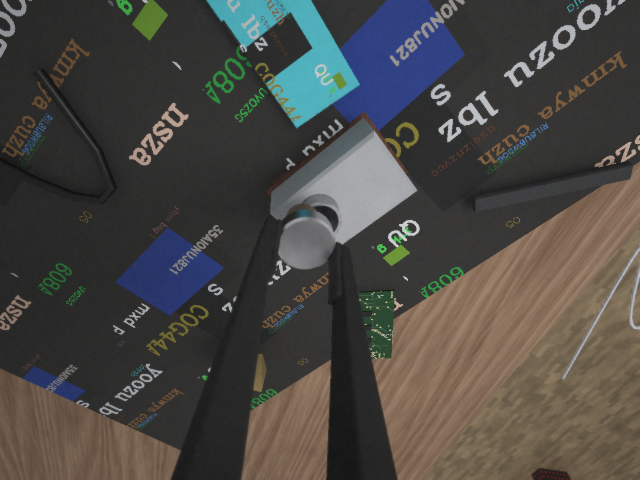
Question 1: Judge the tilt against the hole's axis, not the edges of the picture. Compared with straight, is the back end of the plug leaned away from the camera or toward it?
Toward the camera
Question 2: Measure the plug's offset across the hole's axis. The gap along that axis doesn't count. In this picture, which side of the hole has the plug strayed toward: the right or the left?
It has strayed toward the left.
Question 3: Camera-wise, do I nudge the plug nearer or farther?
farther
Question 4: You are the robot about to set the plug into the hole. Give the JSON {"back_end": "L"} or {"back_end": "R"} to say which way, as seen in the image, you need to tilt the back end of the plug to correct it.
{"back_end": "L"}
